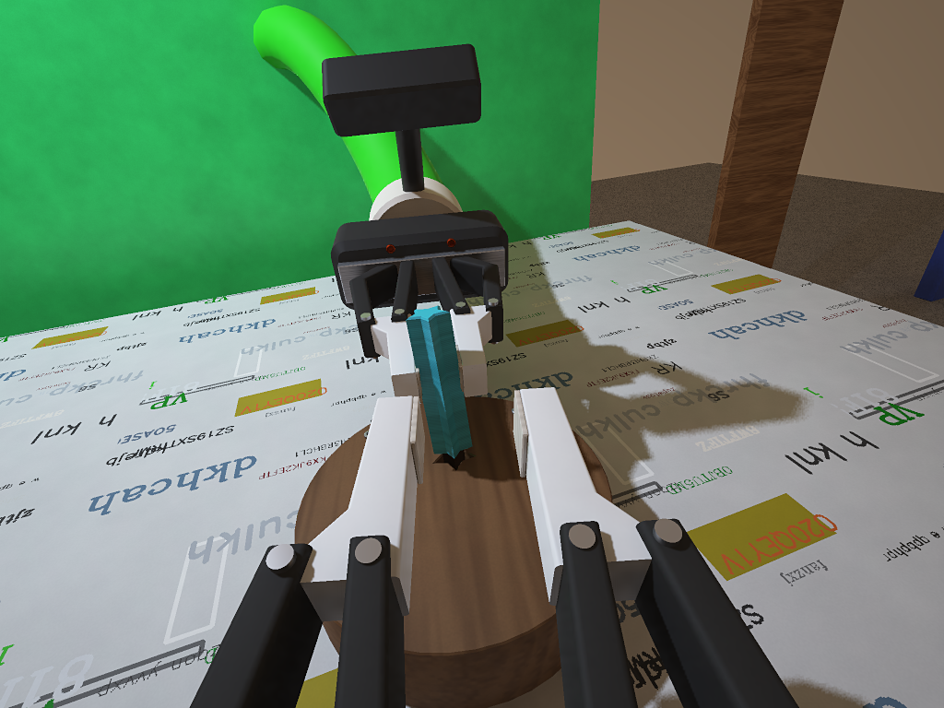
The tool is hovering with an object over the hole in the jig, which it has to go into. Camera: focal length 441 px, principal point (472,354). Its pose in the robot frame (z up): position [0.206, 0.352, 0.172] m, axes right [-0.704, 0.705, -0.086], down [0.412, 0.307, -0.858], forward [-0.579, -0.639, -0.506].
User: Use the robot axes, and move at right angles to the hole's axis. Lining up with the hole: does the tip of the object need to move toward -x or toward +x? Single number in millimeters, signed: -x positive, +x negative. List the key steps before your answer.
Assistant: Move to the right ≈ -0.1 mm, along [-0.80, 0.61, 0.00]
Move away from the viewer ≈ 4.4 mm, along [-0.61, -0.80, 0.00]
x: -0.1 × -0.8 + 4.4 × -0.61 = -2.6 mm
So: 2.6

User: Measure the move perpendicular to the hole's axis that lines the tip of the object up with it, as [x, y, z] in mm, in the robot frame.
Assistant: [-2.6, -3.5, 0.0]

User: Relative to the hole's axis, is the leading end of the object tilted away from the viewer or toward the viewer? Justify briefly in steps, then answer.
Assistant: If it were straight, the object would be seen about 48° from end-on
It's seen about 54° from end-on
Its upper end leans 54 - 48 = 6° away from the viewer, so its leading end points toward the viewer
So: Toward

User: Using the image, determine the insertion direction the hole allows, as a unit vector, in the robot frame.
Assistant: [0.00, 0.00, -1.00]

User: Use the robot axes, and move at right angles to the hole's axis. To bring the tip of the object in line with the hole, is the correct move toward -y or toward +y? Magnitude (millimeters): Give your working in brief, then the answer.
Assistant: Move to the right ≈ -0.1 mm, along [-0.80, 0.61, 0.00]
Move away from the viewer ≈ 4.4 mm, along [-0.61, -0.80, 0.00]
y: -0.1 × 0.61 + 4.4 × -0.8 = -3.6 mm
So: -y, 3.6 mm

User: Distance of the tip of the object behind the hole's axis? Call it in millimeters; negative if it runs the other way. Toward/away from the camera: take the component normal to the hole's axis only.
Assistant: -4.4

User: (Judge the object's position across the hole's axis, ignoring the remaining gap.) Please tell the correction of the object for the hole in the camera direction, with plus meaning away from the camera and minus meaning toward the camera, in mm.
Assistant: +4.4 mm

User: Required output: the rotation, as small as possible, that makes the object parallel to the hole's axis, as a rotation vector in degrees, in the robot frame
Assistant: [-6, 2, 0]

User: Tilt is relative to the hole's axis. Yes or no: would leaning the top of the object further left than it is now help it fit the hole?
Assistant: no

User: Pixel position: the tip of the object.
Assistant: (452,447)

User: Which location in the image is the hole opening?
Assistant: (453,454)

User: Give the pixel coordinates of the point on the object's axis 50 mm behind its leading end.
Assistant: (432,340)

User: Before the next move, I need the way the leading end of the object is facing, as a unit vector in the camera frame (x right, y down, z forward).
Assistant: [0.14, 0.90, 0.41]

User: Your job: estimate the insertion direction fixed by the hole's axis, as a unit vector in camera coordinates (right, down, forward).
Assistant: [0.09, 0.86, 0.51]

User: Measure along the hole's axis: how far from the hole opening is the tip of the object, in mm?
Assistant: 7.9 mm

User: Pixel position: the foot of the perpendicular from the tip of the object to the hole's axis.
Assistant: (451,441)

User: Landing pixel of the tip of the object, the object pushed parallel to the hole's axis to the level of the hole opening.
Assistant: (454,461)
